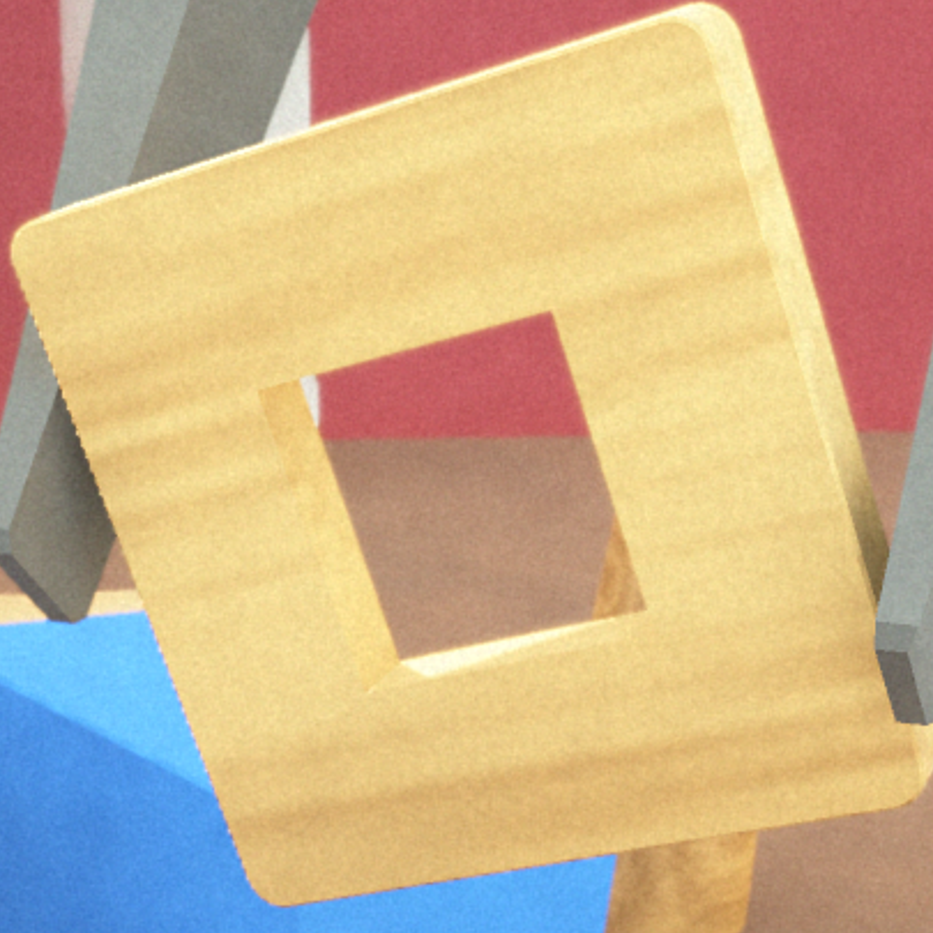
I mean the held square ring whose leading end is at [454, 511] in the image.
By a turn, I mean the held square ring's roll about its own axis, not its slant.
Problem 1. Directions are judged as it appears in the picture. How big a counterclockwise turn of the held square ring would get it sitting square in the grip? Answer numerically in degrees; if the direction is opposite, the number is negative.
-18

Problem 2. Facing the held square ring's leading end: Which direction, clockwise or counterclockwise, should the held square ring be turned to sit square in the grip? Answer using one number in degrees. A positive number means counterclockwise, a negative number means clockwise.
-18

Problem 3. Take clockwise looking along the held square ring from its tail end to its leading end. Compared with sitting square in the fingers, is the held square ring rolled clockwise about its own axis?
Yes

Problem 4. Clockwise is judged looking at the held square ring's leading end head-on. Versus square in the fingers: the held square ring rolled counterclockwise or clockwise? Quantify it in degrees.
Counterclockwise, 18°
